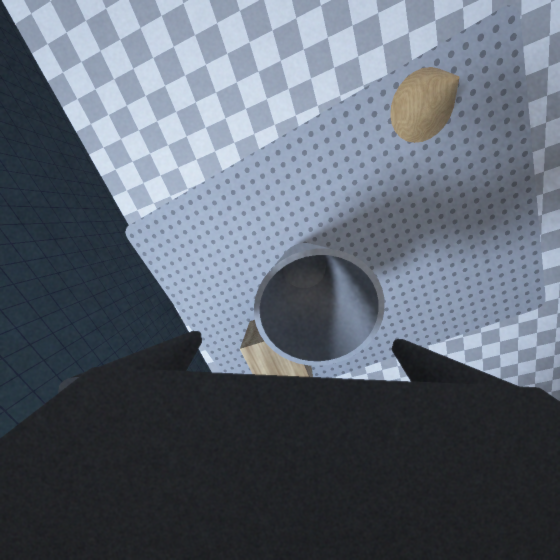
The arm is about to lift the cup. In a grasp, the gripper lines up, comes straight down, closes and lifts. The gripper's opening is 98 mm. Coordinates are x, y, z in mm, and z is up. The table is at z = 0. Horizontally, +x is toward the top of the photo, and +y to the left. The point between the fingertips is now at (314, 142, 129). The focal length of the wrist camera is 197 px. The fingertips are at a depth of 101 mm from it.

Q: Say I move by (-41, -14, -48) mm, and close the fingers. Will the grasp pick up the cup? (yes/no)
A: no

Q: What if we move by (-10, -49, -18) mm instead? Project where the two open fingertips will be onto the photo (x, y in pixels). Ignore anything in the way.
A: (293, 336) and (457, 342)

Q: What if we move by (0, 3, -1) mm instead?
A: (196, 335) and (384, 343)

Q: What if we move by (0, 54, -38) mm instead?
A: (148, 304) and (285, 309)

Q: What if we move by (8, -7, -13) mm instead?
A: (220, 311) and (395, 318)
